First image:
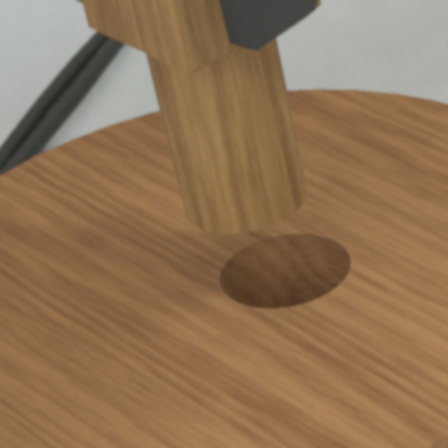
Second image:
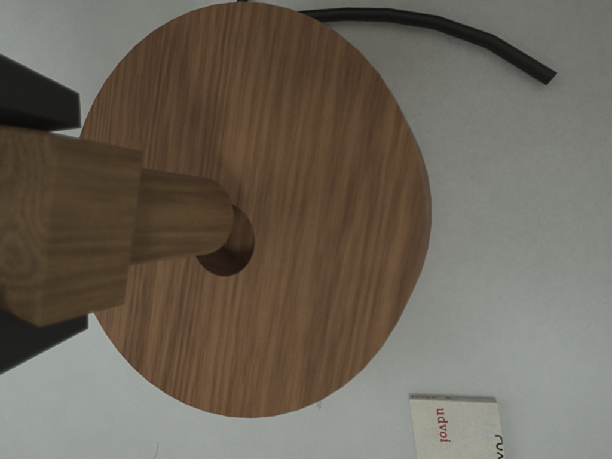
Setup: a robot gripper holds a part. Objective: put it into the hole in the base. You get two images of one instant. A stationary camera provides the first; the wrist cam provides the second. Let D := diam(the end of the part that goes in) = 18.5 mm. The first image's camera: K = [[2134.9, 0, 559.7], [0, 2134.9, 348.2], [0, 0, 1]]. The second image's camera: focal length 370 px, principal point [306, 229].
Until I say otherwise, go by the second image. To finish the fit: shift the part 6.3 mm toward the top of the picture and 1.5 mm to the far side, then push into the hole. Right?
Not yet. That move goes the wrong way. Move the part 6.3 mm toward the bottom of the picture and 1.5 mm to the far side. Then slide it straight in.
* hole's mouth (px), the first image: [285, 270]
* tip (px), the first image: [246, 199]
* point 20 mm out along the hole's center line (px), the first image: [263, 156]
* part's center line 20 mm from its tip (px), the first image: [219, 82]
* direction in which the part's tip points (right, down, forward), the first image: [0.10, 0.80, 0.59]
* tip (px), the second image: [200, 216]
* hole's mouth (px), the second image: [222, 239]
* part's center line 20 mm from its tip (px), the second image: [133, 215]
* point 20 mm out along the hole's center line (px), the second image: [168, 246]
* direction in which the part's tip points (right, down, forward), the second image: [0.38, -0.03, 0.93]
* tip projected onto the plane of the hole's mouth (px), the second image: [225, 215]
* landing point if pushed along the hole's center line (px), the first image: [257, 255]

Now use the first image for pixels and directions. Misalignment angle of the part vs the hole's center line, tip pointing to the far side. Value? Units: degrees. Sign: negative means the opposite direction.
0
